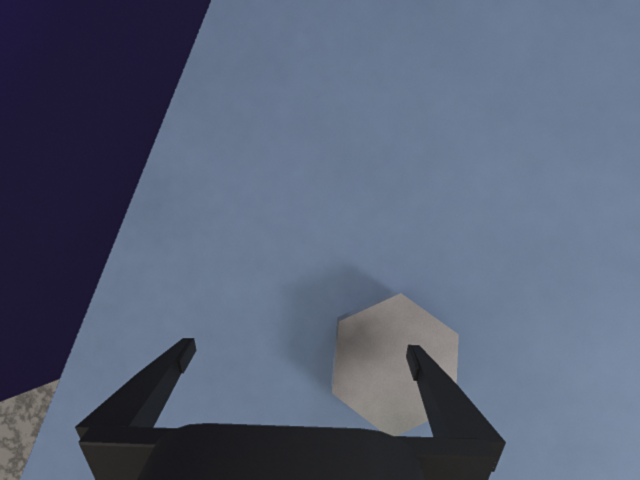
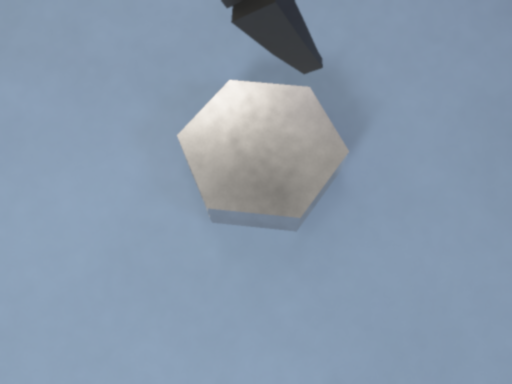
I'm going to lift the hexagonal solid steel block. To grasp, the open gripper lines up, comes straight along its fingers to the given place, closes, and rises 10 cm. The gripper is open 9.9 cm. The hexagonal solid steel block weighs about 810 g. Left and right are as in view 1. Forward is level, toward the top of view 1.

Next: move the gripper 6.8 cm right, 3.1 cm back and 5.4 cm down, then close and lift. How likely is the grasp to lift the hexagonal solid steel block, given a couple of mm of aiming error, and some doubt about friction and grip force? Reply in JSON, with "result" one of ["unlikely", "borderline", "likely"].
{"result": "borderline"}

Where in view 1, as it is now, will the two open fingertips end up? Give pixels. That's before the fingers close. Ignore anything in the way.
(335, 376) and (491, 381)

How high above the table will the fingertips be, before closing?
1.8 cm

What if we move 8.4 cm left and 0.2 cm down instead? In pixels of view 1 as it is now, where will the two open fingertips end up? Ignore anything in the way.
(25, 342) and (229, 348)

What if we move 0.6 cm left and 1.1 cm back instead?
(180, 367) and (393, 374)
